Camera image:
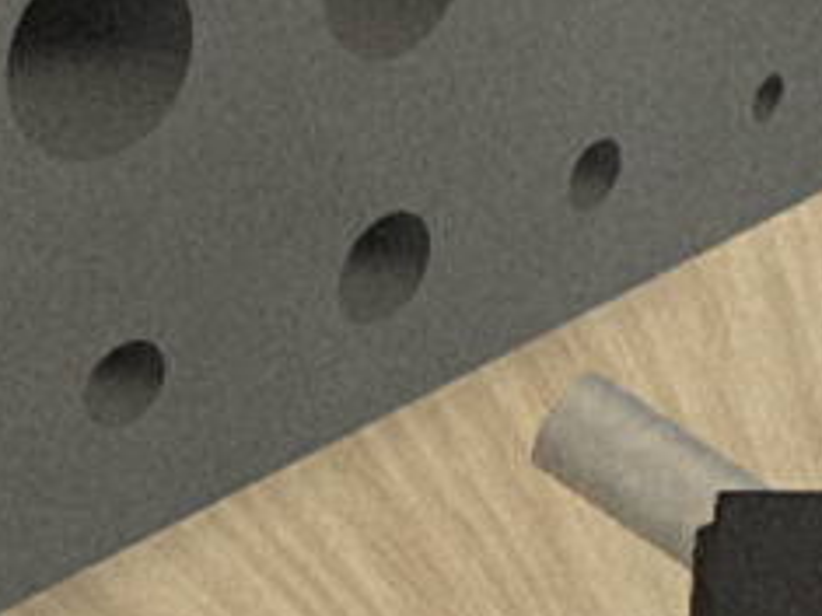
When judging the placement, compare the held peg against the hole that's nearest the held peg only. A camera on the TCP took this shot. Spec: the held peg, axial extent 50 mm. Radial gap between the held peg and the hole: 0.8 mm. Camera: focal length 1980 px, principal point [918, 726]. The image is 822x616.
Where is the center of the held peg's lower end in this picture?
[568, 420]

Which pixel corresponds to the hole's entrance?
[385, 268]

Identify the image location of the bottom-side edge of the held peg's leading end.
[537, 468]

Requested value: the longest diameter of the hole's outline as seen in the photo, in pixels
125 px

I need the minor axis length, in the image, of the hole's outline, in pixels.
77 px

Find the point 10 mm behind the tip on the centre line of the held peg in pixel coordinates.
[686, 499]

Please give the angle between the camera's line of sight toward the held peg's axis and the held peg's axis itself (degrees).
68 degrees

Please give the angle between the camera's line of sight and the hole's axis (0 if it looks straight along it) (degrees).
54 degrees

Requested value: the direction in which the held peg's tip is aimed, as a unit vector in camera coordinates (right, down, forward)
[-0.82, -0.55, 0.15]

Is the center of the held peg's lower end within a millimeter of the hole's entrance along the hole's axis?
no

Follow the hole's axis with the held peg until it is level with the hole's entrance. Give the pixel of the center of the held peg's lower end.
[324, 263]

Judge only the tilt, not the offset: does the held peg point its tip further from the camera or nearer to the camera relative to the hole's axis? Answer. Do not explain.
nearer

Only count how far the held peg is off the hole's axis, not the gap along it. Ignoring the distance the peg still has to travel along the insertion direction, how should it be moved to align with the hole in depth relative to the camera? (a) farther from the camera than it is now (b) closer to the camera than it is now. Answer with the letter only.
a

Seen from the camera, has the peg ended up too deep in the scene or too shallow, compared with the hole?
Too shallow
